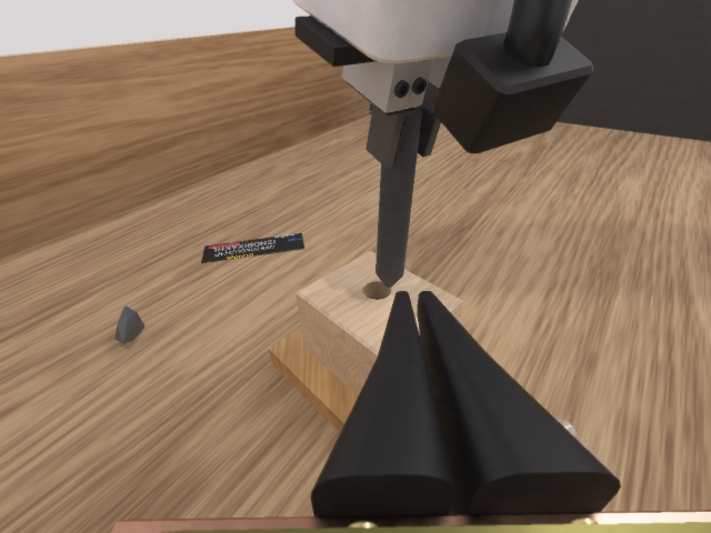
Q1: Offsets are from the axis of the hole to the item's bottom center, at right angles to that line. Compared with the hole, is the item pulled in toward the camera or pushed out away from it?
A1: Pulled in
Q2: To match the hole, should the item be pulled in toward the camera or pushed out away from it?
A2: Pushed out
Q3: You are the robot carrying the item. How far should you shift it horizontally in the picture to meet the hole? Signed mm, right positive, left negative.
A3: -6.9 mm
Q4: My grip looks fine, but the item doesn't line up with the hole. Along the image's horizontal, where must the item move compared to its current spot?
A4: To the left of it.
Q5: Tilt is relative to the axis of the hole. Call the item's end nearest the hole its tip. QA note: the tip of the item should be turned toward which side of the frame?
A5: Right
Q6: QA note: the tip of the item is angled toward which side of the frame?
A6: Left
